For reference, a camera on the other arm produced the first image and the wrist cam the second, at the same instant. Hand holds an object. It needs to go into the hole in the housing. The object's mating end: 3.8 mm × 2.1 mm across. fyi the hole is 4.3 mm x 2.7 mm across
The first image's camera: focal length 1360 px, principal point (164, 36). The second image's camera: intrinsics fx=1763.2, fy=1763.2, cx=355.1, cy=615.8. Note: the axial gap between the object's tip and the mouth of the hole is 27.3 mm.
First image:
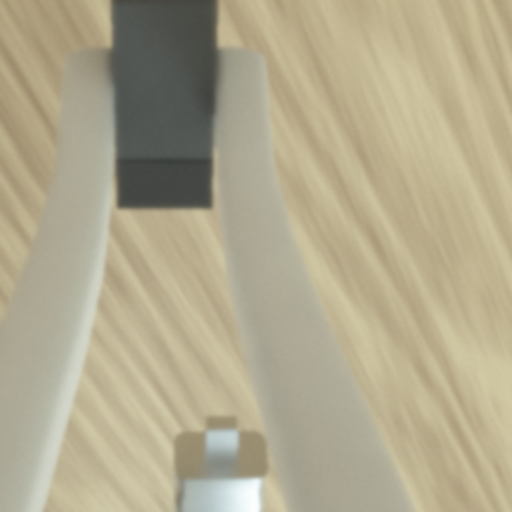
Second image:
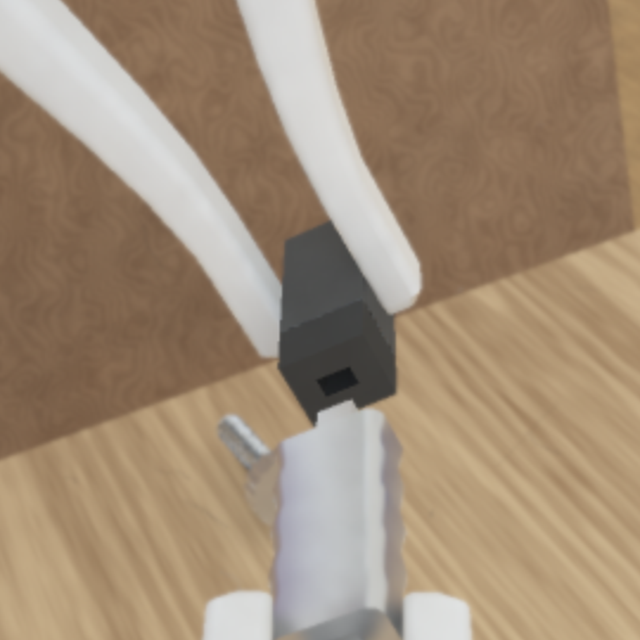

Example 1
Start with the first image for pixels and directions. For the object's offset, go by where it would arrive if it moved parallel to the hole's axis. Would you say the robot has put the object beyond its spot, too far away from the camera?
No
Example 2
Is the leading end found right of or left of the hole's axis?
Right
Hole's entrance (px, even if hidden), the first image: (164, 181)
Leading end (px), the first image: (222, 423)
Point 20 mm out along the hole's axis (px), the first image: (164, 298)
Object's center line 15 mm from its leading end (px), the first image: (219, 496)
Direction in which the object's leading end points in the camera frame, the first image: [0.00, -0.79, -0.61]
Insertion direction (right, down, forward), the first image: [0.00, -0.79, -0.61]
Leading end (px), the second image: (339, 413)
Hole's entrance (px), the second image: (337, 381)
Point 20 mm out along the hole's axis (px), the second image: (336, 488)
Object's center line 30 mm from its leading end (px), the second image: (337, 618)
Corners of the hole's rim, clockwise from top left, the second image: (316, 380), (349, 366), (359, 383), (326, 397)
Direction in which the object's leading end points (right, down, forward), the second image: [0.00, -0.67, 0.74]
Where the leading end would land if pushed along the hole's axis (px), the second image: (340, 268)
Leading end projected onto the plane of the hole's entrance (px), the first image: (228, 266)
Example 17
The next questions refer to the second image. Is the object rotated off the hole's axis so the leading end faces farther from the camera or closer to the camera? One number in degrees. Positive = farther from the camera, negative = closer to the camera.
0
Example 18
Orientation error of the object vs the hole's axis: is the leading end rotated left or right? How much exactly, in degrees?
0 degrees
